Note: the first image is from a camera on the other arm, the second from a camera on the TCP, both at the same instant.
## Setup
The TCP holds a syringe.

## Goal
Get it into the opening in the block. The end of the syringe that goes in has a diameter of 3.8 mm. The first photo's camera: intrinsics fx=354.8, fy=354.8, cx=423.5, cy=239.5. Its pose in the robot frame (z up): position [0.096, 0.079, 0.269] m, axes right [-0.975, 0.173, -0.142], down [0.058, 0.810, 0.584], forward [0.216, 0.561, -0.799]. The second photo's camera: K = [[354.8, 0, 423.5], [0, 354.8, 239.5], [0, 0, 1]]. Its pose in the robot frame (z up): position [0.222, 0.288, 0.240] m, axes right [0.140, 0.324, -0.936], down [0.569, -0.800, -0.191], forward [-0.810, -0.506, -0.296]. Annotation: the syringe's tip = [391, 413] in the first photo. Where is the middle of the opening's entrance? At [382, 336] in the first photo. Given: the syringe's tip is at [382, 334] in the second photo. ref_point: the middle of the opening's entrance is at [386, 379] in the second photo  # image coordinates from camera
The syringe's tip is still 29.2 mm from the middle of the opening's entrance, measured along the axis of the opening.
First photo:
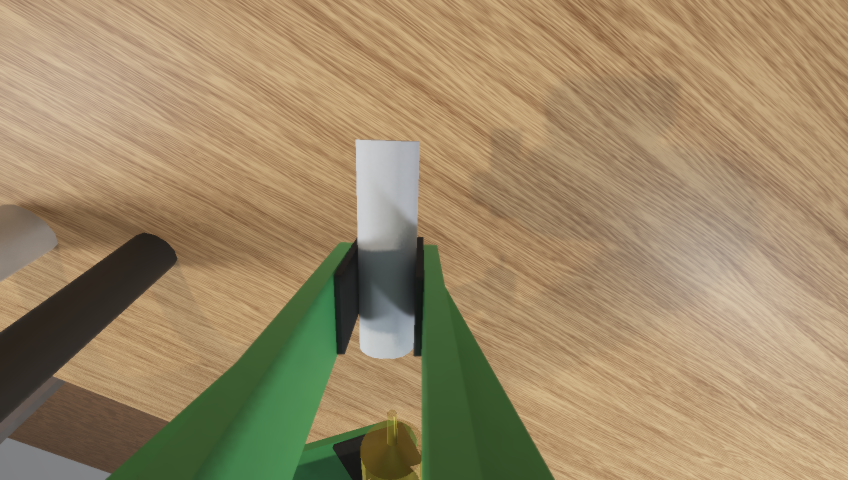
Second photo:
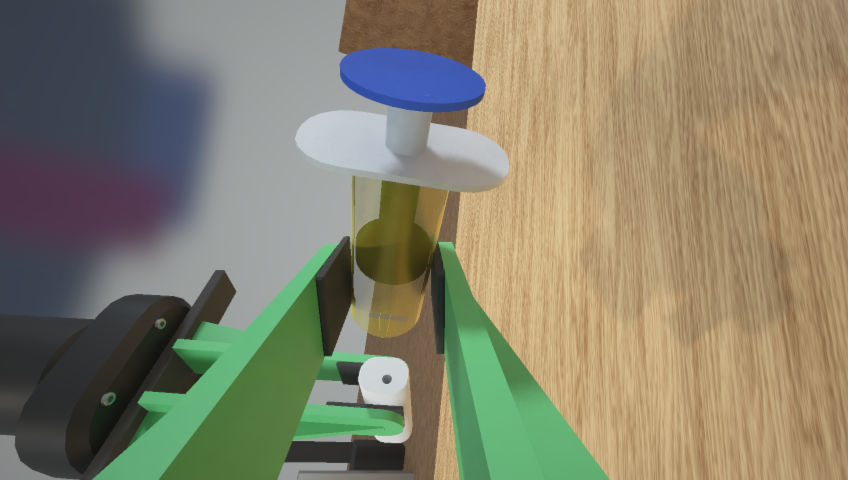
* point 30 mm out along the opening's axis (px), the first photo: [382, 415]
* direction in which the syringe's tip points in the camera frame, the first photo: [0.02, -0.91, -0.41]
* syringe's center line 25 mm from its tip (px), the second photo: [388, 291]
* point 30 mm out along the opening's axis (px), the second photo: [380, 340]
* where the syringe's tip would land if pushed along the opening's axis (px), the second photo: [388, 372]
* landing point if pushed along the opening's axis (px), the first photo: [392, 336]

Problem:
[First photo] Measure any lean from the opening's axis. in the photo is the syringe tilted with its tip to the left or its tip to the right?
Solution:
left

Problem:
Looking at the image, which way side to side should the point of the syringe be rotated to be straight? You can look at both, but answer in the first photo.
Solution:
Right

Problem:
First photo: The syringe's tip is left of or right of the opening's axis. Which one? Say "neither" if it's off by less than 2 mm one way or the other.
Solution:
right

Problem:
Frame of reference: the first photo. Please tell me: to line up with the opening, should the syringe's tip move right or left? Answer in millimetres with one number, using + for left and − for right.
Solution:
3

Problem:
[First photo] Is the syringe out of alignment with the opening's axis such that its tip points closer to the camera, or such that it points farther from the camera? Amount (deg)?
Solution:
8° closer

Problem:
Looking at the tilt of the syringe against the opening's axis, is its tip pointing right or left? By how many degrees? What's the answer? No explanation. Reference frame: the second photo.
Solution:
8° left

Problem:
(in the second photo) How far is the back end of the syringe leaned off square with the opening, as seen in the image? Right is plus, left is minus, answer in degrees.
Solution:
8°
